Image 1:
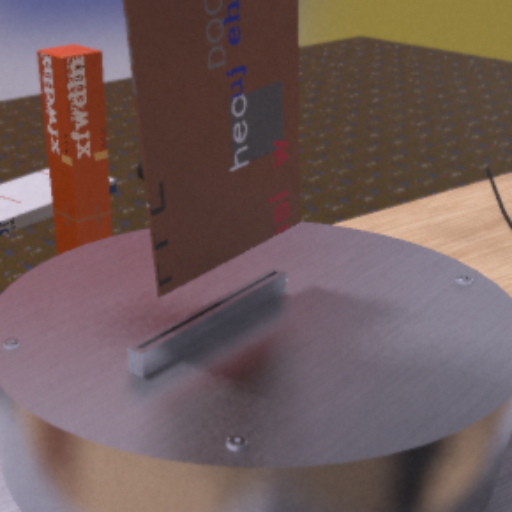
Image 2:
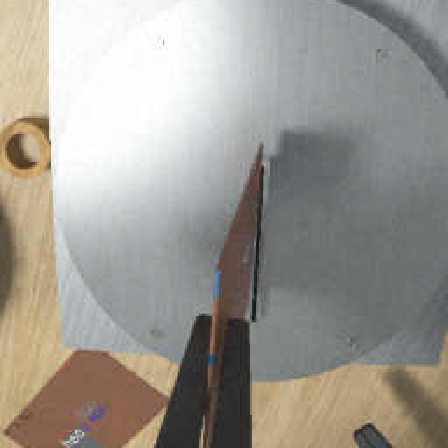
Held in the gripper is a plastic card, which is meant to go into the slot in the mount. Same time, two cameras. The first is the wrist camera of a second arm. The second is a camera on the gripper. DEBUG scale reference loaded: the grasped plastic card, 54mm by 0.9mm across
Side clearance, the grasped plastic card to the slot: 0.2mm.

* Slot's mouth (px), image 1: (212, 307)
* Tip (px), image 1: (233, 257)
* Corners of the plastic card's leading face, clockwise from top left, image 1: (161, 294), (294, 224), (296, 225), (164, 295)
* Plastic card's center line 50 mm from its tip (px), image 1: (220, 27)
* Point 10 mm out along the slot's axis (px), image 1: (213, 268)
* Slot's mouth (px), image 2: (257, 247)
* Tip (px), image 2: (253, 227)
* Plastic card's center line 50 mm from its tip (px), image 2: (232, 306)
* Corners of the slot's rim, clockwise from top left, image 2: (259, 168), (264, 168), (255, 319), (251, 318)
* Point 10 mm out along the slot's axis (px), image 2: (257, 259)
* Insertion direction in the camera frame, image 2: [0.04, -0.30, 0.95]
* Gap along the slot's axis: 9.0 mm
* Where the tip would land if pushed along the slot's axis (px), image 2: (254, 218)
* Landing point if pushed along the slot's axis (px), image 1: (232, 292)

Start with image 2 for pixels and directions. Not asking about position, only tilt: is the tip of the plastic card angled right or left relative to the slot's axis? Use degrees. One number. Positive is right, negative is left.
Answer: +5

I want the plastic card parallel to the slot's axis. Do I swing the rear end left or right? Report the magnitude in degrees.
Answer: Right, 5°

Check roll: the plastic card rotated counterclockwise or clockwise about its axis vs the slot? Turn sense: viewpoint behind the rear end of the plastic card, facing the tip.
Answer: Clockwise

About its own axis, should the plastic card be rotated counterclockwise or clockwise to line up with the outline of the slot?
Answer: Counterclockwise

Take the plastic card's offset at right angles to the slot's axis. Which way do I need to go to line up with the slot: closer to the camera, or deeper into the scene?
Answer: Deeper into the scene.

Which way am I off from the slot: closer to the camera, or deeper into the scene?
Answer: Closer to the camera.

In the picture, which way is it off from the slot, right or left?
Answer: left

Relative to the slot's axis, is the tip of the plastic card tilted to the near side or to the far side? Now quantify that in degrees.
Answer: Near side, 2°

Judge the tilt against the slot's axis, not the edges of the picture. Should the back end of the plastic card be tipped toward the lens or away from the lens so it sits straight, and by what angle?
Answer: Toward the lens, 2°

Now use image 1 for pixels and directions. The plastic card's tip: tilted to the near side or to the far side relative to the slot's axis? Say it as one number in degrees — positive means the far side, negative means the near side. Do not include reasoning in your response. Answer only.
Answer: -1
